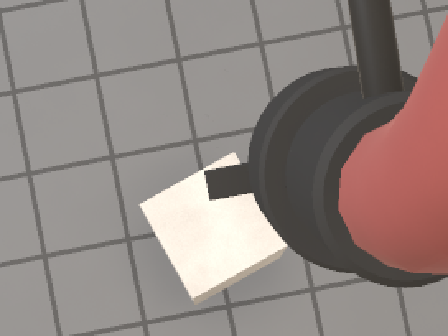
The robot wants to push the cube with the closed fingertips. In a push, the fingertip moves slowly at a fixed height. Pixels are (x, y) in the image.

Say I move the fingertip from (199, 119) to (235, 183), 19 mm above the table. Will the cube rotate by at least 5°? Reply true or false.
true
